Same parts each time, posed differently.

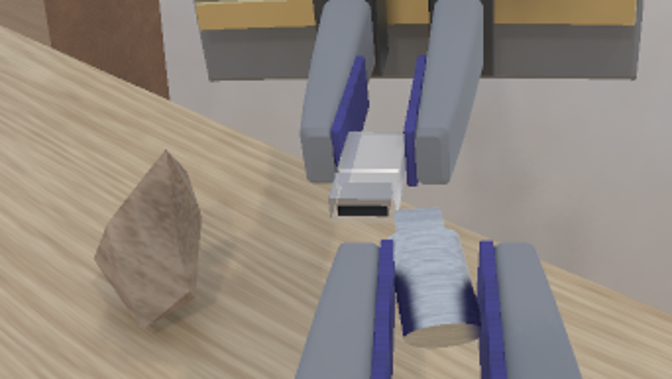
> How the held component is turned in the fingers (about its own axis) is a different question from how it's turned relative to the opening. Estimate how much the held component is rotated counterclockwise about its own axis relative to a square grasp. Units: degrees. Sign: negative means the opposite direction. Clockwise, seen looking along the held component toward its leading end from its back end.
-3

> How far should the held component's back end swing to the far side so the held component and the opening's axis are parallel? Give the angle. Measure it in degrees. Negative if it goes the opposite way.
-2

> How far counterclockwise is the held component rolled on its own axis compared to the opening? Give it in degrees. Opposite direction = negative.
-6
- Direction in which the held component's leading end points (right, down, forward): [-0.16, -0.63, 0.76]
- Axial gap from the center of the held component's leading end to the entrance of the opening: 2 mm

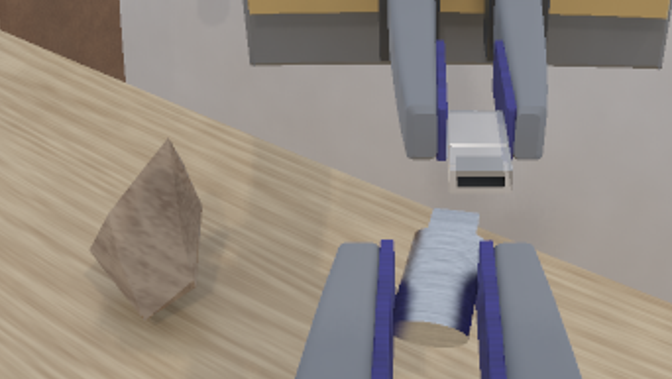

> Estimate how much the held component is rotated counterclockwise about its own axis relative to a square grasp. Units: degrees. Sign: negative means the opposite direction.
0

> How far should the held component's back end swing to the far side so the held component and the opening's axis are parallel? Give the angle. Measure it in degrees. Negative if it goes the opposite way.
-2

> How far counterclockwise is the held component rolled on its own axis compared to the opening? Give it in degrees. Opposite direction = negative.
0
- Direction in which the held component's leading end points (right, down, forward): [0.19, -0.60, 0.78]
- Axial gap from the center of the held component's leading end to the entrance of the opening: 14 mm

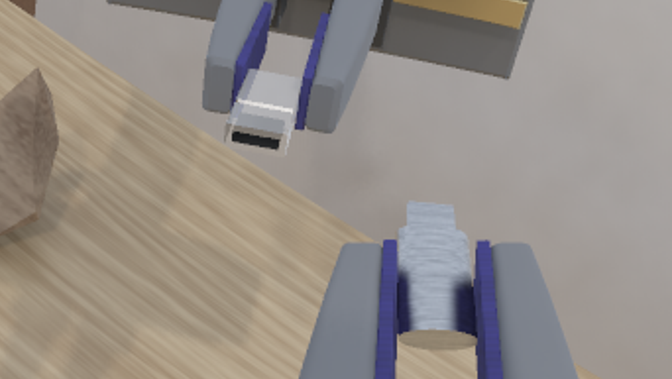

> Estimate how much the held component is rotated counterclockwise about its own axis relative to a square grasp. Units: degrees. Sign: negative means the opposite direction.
-10

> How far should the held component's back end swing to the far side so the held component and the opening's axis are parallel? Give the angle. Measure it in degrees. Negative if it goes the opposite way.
-8

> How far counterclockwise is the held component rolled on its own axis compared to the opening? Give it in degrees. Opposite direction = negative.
3
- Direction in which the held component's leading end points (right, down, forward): [-0.04, -0.69, 0.72]
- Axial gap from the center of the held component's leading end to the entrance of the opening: 16 mm

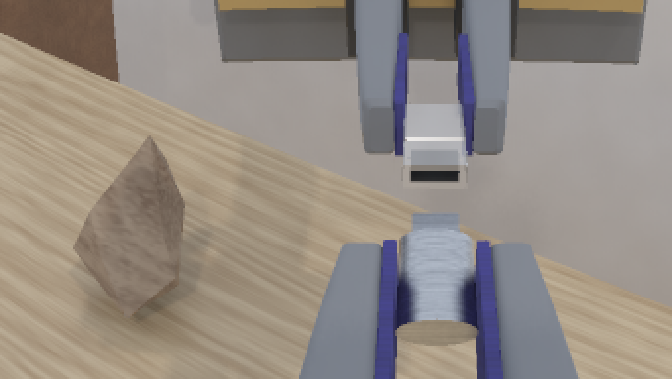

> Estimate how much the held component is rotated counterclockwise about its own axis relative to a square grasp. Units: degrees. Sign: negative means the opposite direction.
0

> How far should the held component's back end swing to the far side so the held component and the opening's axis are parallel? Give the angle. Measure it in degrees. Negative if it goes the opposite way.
0

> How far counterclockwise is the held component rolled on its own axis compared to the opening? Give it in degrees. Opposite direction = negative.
0
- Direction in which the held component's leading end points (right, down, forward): [0.00, -0.57, 0.82]
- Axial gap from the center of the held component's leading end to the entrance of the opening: 12 mm

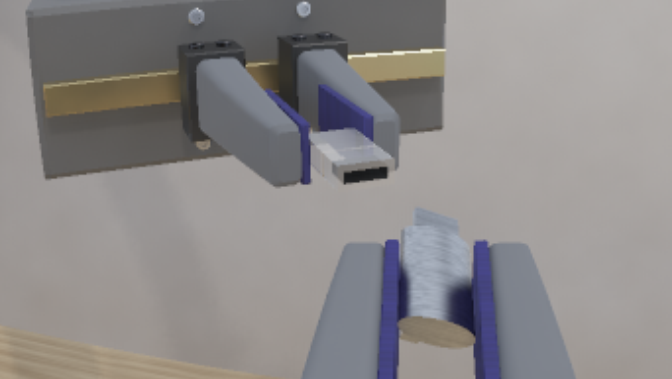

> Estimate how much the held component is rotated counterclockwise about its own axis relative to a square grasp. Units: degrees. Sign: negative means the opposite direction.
-22

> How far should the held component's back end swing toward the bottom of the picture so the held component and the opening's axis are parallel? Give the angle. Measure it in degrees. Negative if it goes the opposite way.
-15

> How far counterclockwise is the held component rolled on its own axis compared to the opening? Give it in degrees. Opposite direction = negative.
-18
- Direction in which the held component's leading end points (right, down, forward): [0.00, -0.57, 0.82]
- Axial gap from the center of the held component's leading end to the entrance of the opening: 20 mm

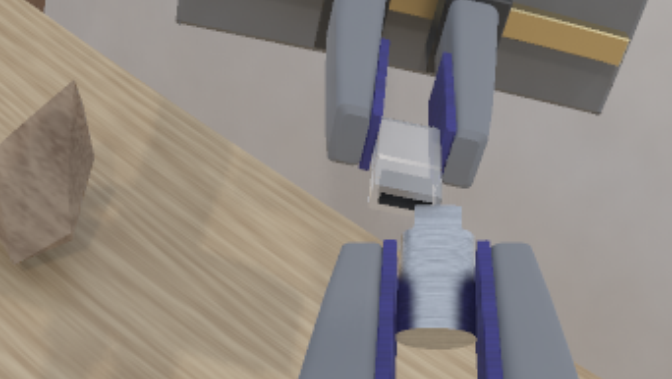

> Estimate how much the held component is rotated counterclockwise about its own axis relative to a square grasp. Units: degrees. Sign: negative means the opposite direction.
0

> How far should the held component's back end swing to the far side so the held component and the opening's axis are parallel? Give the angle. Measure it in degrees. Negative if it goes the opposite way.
-7

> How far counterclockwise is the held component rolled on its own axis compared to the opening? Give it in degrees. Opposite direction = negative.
14
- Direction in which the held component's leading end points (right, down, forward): [0.03, -0.67, 0.75]
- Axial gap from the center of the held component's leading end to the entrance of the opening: 0 mm

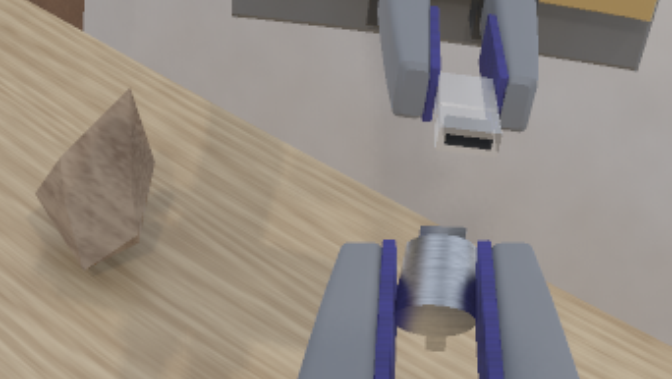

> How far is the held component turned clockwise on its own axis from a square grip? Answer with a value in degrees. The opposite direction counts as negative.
0

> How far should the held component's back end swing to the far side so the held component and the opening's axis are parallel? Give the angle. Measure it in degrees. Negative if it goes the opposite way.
11

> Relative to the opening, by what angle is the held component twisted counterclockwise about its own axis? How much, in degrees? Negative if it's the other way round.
8
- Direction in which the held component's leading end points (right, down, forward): [0.08, -0.41, 0.91]
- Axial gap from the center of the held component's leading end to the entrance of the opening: 18 mm

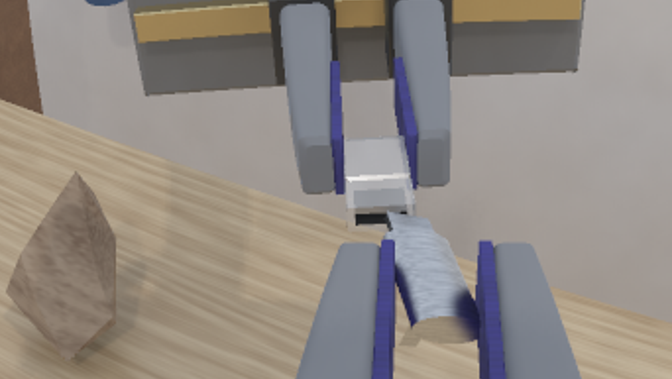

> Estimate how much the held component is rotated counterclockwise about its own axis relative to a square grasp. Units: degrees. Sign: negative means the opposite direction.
-22

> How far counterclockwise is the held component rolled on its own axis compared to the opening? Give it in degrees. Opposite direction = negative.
-22
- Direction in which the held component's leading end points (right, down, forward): [-0.25, -0.55, 0.80]
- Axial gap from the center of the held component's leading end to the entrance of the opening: 1 mm
